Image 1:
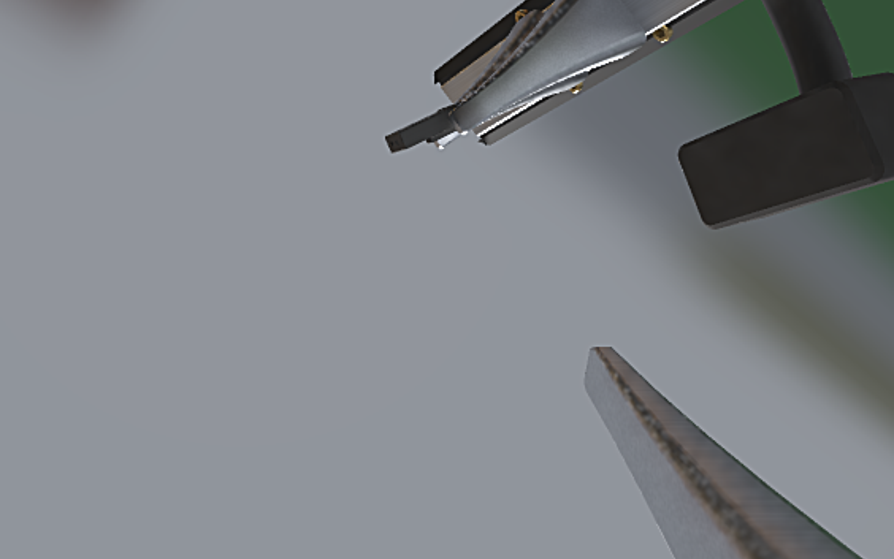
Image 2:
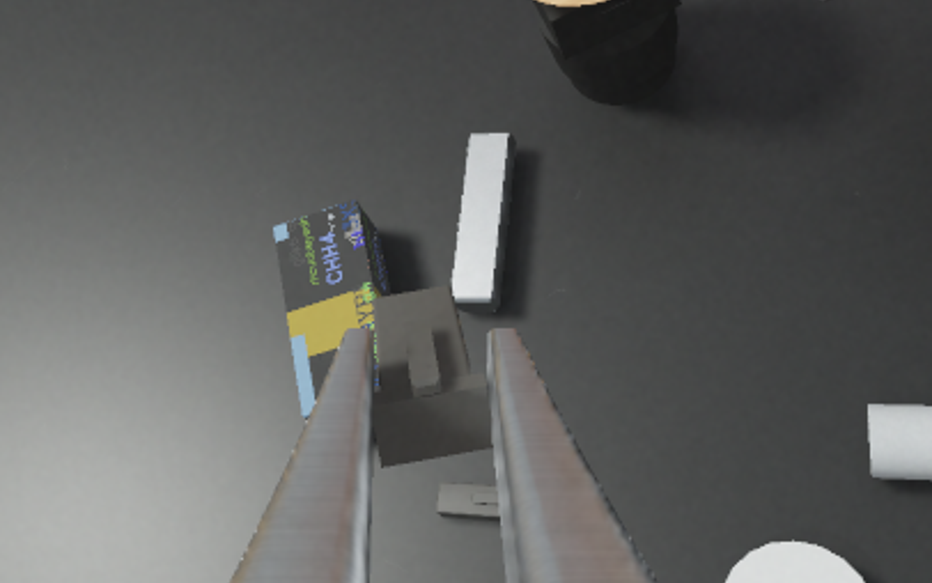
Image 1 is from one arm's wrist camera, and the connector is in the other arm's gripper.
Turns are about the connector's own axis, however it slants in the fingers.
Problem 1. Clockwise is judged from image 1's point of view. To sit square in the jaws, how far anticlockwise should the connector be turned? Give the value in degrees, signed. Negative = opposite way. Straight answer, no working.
9
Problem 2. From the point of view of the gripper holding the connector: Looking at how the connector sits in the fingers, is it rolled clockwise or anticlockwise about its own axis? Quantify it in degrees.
Anticlockwise, 9°
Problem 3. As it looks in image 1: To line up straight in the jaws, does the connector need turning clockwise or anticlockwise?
Anticlockwise
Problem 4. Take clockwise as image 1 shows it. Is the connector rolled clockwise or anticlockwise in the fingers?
Clockwise
